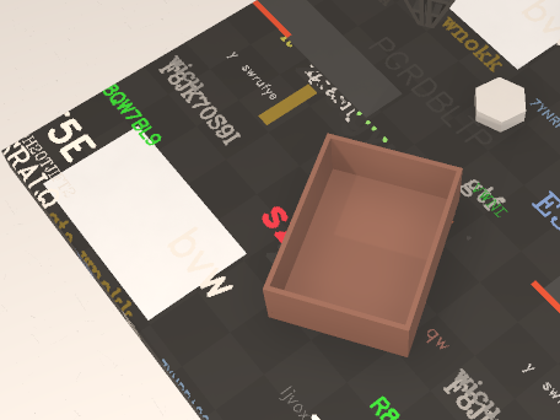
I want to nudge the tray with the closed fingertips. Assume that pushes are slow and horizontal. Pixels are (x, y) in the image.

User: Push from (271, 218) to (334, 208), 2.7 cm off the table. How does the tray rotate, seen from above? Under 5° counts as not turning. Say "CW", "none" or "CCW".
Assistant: CW
